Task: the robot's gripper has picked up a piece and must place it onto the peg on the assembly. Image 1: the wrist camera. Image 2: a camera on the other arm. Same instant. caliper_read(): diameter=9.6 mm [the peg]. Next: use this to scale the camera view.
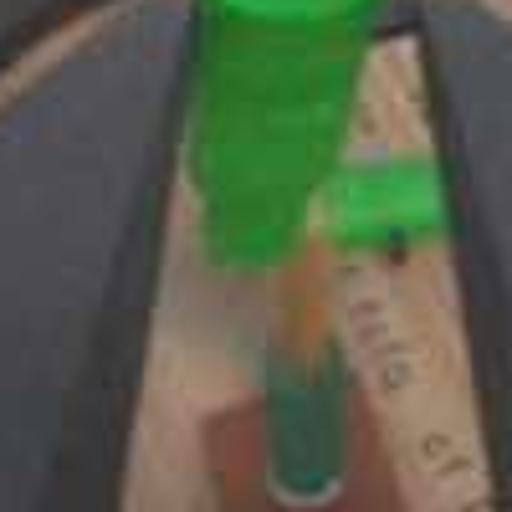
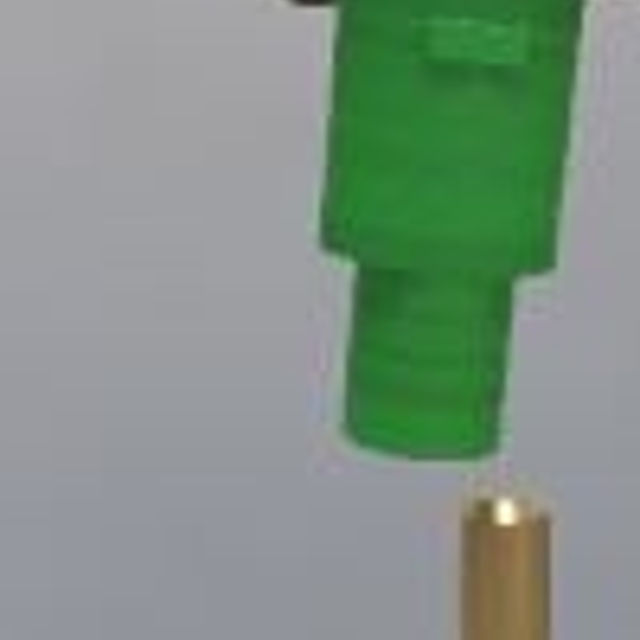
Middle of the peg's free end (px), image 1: [302, 201]
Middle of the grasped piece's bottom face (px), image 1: [253, 220]
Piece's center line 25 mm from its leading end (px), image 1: [269, 128]
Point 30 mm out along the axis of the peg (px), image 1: [301, 93]
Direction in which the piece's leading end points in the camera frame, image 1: [-0.11, 0.67, 0.74]
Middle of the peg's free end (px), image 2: [503, 493]
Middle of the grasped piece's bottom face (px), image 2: [420, 440]
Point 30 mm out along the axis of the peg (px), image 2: [499, 193]
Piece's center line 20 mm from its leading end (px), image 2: [439, 236]
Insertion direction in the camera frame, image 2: [-0.02, 0.93, 0.38]
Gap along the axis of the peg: 7.1 mm
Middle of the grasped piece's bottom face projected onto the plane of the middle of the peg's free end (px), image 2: [421, 510]
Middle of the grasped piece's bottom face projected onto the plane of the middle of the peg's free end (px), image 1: [255, 244]
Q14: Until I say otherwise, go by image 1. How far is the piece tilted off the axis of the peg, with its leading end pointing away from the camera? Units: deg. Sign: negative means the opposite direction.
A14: 0
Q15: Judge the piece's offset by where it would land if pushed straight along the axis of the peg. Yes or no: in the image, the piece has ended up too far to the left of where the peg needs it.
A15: Yes
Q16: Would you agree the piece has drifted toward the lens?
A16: Yes
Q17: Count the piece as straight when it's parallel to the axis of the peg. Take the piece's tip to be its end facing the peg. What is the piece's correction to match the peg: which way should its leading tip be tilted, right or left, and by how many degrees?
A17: Right, 7 degrees
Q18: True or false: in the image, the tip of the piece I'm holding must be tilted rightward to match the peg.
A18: True
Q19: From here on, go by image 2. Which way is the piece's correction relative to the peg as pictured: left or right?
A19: Right
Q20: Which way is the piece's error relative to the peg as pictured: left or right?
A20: Left
